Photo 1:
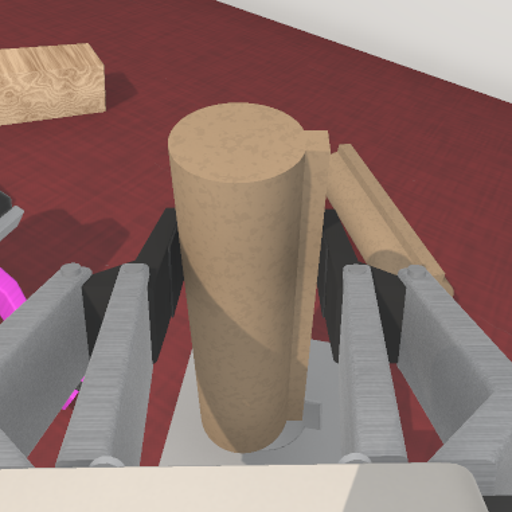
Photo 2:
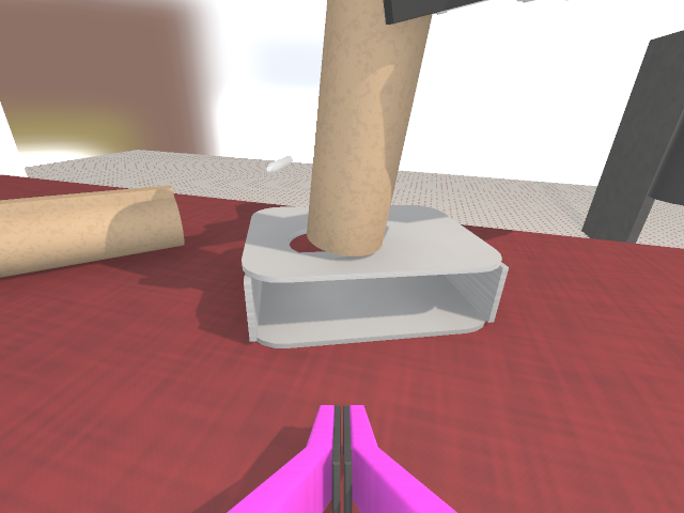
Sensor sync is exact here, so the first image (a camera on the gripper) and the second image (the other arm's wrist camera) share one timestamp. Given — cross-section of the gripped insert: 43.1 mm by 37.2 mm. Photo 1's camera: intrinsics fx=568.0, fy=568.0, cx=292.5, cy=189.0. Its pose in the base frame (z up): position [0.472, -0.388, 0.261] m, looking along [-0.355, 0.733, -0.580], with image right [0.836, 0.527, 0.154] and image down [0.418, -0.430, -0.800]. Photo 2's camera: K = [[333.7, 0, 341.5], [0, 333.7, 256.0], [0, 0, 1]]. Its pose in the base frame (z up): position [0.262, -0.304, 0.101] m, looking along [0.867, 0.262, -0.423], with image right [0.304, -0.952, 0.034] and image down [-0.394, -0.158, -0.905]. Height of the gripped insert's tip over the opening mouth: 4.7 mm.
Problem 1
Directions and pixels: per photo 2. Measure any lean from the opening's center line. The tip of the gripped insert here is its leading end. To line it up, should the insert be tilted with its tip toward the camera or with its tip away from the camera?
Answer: Tilt it 5° with its tip toward the camera.
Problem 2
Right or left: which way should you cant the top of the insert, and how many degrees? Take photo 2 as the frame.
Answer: Left, 6 degrees
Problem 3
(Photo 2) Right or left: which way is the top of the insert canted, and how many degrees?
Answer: Right, 6 degrees
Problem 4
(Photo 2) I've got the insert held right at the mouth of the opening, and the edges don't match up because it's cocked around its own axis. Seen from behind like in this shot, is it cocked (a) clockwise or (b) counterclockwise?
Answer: b
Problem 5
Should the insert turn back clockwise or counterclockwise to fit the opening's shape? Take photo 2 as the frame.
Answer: clockwise
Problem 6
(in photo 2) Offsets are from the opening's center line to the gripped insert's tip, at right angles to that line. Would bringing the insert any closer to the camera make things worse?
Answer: Yes
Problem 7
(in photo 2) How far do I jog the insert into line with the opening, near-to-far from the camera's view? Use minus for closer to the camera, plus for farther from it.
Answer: +6 mm
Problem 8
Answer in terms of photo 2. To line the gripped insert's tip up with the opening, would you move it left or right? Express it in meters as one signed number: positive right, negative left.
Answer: -0.008
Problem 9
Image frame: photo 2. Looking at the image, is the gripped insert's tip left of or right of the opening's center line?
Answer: Right
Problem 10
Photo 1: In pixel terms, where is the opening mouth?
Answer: (262, 405)
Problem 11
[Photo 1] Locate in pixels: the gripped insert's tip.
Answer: (244, 410)
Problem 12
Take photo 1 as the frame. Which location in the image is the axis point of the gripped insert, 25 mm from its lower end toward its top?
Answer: (243, 377)
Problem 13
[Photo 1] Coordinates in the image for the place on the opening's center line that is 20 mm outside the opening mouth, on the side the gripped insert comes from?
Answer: (268, 378)
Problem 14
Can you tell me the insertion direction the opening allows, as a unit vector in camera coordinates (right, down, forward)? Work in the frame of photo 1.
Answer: [-0.15, 0.80, 0.58]
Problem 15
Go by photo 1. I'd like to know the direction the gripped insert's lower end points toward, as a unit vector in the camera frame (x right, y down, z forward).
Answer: [-0.04, 0.76, 0.64]
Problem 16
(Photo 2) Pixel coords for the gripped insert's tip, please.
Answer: (344, 236)
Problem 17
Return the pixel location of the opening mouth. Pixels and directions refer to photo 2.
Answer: (328, 240)
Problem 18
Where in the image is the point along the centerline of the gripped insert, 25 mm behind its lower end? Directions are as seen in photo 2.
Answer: (352, 187)
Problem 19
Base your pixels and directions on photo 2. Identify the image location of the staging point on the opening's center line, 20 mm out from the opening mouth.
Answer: (329, 202)
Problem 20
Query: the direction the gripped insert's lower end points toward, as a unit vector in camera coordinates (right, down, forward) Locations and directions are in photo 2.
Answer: [-0.13, 0.86, 0.50]
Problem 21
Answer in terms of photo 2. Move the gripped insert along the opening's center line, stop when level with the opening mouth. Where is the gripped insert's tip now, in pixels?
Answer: (344, 245)
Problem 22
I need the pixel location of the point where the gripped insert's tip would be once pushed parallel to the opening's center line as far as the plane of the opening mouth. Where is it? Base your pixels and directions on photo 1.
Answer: (243, 416)
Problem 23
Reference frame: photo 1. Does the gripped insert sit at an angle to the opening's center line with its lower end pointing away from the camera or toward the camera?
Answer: Away
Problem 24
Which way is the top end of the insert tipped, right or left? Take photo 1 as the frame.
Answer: It's tipped left.
